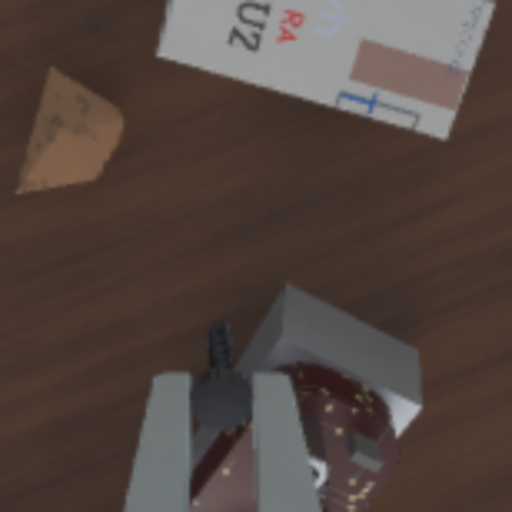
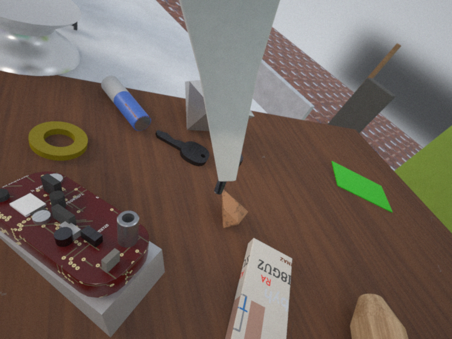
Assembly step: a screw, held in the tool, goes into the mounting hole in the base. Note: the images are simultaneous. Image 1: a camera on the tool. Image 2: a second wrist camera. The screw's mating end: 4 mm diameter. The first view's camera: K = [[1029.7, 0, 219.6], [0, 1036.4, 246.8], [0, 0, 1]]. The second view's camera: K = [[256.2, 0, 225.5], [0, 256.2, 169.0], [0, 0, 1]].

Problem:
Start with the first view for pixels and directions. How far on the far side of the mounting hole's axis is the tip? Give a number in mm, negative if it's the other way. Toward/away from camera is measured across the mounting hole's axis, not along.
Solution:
-36.4
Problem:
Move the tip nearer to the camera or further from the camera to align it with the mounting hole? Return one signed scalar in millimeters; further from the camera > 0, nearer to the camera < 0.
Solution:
36.4
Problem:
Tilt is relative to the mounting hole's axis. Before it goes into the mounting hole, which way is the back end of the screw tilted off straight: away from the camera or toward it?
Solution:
The back end is tilted 3° toward the camera.
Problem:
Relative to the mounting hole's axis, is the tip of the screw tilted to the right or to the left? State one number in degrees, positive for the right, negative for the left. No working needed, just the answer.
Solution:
-1
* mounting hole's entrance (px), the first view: [306, 475]
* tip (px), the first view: [219, 332]
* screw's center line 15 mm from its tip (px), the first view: [221, 381]
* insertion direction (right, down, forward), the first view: [0.00, -0.47, 0.88]
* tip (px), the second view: [218, 191]
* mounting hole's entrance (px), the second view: [128, 217]
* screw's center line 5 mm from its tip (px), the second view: [221, 183]
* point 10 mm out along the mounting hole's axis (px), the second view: [128, 200]
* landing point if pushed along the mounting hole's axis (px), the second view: [215, 200]
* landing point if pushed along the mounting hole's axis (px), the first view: [220, 313]
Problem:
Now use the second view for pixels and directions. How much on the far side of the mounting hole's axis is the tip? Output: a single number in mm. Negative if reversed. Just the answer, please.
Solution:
16.9
